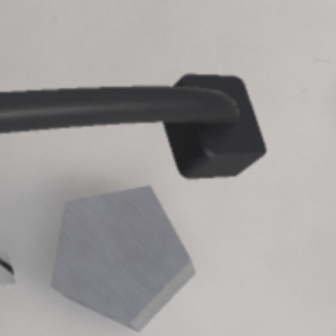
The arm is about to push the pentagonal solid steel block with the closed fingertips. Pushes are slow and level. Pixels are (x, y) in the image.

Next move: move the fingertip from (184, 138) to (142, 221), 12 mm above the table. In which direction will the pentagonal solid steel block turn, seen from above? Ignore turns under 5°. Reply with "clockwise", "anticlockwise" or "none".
none

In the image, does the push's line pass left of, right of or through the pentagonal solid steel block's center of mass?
Through it

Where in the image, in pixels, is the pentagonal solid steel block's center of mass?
(122, 258)

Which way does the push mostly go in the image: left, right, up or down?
down
